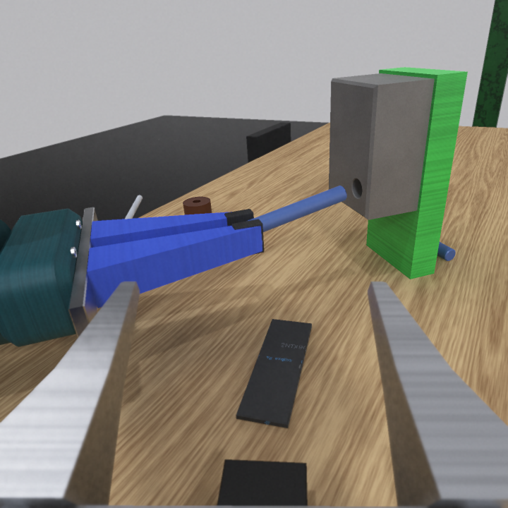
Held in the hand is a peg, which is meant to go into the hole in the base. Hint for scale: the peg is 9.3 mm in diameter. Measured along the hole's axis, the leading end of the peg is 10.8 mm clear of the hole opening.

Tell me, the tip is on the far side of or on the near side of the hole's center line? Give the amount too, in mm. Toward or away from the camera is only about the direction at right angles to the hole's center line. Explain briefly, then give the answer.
Tip at [343, 192], hole at [356, 188]
Gap along the axis ≈ 10.8 mm
Pushed straight in, it lands at [359, 189]
Its miss has a component of 2.4 px to the near side
Scale that way ≈ 0.84 px/mm
Offset = 2.4 / 0.84 = 2.9 mm
=> near side, 2.9 mm

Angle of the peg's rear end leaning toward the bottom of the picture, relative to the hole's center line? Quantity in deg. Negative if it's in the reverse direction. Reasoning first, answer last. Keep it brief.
Tip at [343, 192]
50 mm back along its center line: [267, 222]
If it were straight, that would be at [262, 206]
The difference has a component of 15.8 px toward the bottom of the picture
At about 1.78 px/mm, that's 15.8 / 1.78 = 8.9 mm
Its rear end leans asin(8.9 / 50) = 10° that way, so its tip points toward the top of the picture
=> 10

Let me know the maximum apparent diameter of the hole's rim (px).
19 px

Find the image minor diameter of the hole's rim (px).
9 px

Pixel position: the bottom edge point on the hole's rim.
[358, 197]

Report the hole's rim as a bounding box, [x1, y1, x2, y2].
[351, 179, 361, 197]

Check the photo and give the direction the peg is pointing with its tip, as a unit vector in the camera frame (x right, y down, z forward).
[0.91, -0.36, 0.22]
